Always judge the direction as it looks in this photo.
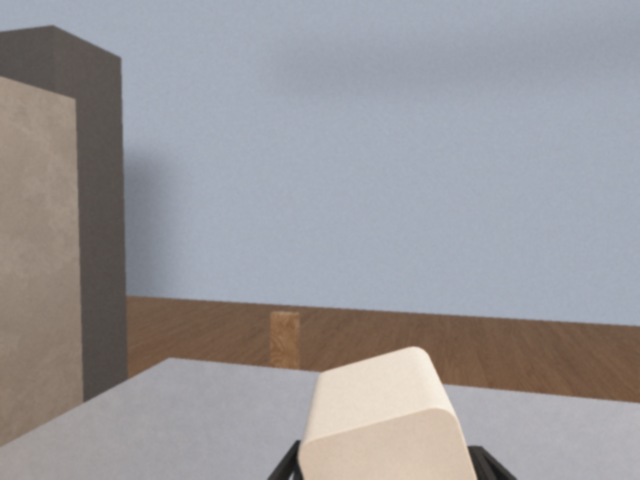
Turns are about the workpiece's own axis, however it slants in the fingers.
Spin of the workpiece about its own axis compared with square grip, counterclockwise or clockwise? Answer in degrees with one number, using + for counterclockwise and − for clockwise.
18.0

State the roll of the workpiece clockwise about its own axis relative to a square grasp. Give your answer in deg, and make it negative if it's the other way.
-18.0
